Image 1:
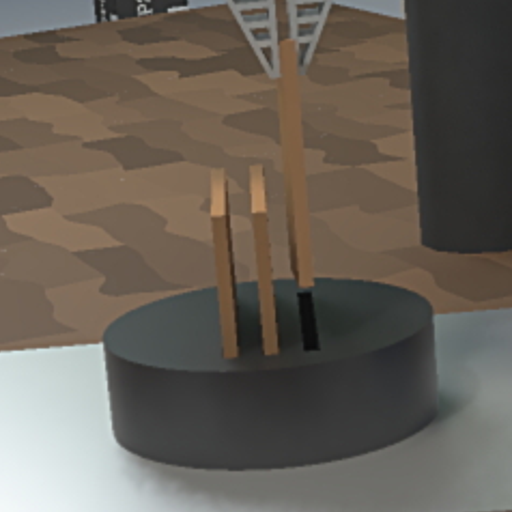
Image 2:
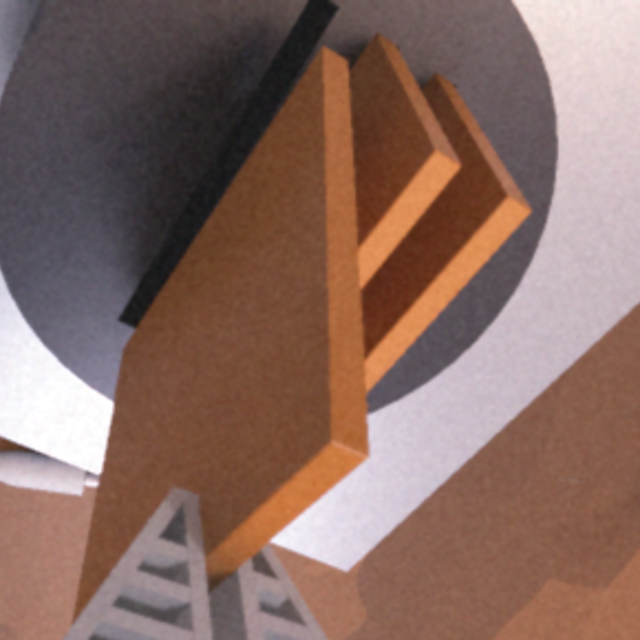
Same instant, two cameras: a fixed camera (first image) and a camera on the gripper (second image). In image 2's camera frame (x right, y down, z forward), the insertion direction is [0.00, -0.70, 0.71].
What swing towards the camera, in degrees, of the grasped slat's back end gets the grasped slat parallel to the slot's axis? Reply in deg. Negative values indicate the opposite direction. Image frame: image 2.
+8
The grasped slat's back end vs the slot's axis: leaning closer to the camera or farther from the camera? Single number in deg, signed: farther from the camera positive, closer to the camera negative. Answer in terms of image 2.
+8
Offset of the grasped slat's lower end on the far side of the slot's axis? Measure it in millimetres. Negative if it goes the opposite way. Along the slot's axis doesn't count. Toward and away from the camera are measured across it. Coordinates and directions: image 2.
+1.5
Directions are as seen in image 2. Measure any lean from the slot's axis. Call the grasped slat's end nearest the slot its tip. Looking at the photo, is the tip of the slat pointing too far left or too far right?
It's pointing too far right.
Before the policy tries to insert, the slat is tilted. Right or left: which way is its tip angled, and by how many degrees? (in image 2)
Right, 6 degrees
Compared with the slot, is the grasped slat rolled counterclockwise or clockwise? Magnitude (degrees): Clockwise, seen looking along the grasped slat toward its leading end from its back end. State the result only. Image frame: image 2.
Counterclockwise, 1°
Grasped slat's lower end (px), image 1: [301, 278]
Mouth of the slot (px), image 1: [308, 320]
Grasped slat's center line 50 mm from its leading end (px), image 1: [289, 119]
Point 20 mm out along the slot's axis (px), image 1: [303, 258]
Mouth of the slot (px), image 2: [213, 184]
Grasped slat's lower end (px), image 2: [216, 228]
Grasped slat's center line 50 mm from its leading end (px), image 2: [193, 451]
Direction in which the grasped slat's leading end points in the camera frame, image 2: [0.09, -0.80, 0.60]
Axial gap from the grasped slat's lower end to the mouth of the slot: 13.5 mm
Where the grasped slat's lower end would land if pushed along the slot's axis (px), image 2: [214, 192]
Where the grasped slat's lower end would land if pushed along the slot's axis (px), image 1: [305, 319]
